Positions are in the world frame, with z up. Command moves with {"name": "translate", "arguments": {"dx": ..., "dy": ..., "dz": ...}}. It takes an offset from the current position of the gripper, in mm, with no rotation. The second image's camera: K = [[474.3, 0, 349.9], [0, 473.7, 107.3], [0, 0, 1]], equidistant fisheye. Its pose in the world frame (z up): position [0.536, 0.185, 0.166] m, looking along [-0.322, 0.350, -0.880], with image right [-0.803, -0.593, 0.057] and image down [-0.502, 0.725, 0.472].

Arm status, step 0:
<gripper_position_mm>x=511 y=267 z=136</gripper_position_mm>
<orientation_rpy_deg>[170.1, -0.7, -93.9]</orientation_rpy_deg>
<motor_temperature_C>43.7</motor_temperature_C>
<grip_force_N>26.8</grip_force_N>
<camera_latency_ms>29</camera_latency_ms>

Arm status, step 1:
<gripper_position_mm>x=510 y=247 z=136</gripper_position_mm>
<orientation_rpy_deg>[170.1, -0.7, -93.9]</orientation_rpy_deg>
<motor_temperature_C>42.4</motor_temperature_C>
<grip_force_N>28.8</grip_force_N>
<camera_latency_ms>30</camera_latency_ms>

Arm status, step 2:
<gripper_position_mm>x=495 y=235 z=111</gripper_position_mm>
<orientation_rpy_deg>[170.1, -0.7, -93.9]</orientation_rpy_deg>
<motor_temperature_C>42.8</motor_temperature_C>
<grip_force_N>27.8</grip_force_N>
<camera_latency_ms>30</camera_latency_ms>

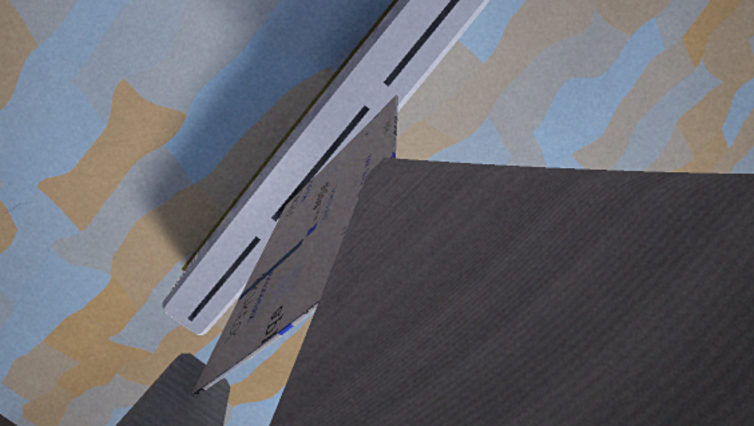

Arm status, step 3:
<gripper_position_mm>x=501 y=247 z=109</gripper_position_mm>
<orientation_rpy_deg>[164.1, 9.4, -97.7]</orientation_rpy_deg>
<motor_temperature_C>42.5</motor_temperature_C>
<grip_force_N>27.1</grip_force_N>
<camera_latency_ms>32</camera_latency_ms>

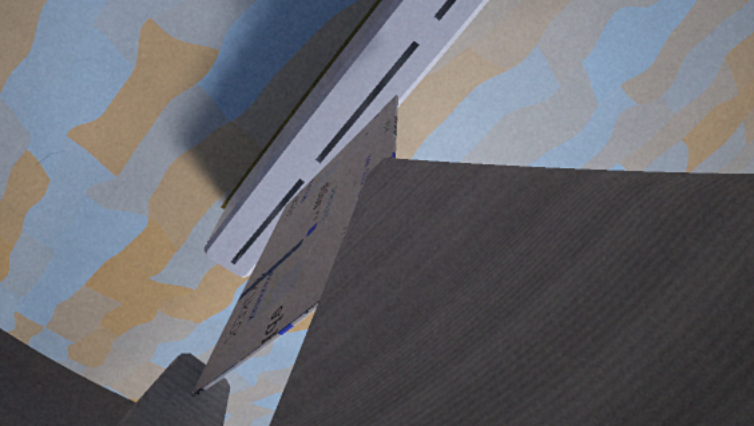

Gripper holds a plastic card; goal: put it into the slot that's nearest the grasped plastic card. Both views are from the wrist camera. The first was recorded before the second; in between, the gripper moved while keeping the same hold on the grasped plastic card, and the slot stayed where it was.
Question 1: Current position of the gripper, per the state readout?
x=501 y=247 z=109
